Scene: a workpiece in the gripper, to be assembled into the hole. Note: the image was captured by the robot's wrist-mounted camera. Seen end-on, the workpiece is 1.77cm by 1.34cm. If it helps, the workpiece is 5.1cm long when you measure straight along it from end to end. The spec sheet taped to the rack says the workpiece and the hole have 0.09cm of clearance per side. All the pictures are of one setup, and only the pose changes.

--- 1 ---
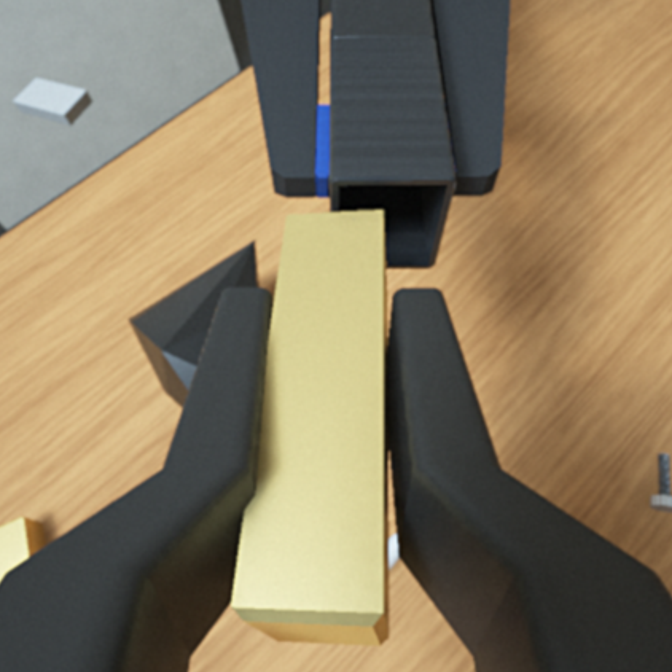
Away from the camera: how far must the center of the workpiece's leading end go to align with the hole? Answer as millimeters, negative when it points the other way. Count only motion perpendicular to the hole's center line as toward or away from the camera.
-0.6

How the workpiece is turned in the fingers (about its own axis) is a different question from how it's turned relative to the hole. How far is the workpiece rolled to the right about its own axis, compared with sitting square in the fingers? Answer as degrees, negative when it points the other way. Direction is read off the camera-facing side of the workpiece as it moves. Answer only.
-6

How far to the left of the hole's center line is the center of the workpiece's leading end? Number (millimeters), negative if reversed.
7.2

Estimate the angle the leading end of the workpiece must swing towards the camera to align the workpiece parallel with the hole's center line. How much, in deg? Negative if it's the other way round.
6

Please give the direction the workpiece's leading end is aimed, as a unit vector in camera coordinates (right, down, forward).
[0.05, -0.81, 0.58]

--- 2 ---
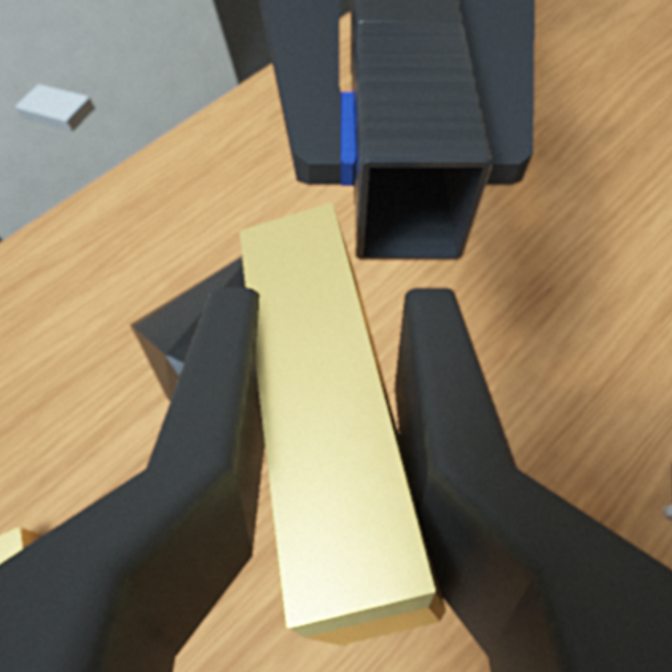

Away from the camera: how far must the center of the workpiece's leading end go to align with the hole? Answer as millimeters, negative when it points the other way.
-3.6

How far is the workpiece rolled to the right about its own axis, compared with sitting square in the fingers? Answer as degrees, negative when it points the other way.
-13

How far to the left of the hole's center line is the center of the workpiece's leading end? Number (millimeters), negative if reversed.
17.3

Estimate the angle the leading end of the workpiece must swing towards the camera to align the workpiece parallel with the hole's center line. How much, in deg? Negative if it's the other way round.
3

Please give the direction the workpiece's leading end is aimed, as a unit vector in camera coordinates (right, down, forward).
[-0.18, -0.80, 0.57]

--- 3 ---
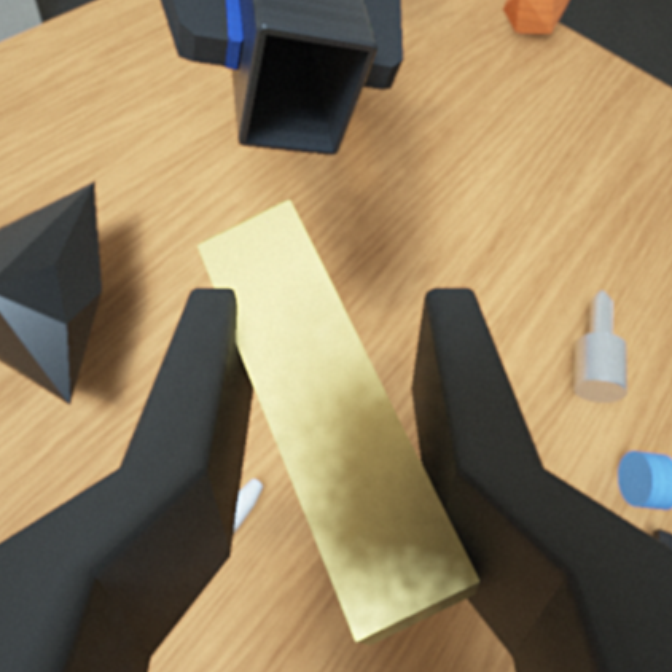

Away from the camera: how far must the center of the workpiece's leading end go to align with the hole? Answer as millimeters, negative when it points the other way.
-6.9

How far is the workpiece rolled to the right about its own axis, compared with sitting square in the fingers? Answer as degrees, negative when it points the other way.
-11

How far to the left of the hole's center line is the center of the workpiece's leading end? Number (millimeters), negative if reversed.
9.2

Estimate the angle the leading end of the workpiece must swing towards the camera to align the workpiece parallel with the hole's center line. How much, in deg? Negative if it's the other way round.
-5

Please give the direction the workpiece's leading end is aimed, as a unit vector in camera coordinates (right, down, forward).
[-0.41, -0.83, 0.37]
